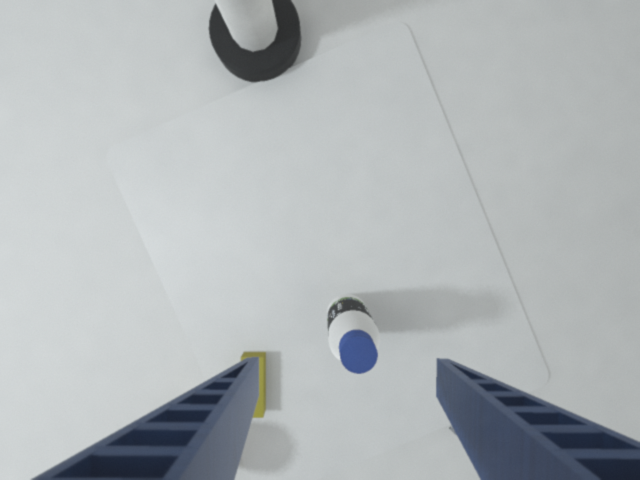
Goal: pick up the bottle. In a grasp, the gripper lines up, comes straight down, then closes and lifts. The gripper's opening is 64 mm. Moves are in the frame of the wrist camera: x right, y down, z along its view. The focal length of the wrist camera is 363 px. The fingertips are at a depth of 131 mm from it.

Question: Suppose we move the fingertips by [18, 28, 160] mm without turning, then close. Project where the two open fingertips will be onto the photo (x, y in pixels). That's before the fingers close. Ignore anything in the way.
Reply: [314, 336] and [394, 337]

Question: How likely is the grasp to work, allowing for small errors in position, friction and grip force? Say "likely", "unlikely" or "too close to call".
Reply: likely

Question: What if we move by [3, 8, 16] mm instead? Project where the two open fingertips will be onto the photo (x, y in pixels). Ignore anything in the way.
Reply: [273, 382] and [432, 383]

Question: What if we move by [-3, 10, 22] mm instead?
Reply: [260, 380] and [411, 381]

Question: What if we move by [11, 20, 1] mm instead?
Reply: [289, 431] and [465, 432]

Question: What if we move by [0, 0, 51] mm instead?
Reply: [276, 338] and [403, 338]

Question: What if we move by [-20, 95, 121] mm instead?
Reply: [259, 446] and [351, 447]

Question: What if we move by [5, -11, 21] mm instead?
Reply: [280, 330] and [433, 331]

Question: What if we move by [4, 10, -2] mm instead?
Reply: [269, 406] and [449, 408]

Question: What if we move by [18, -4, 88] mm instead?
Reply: [313, 315] and [419, 316]
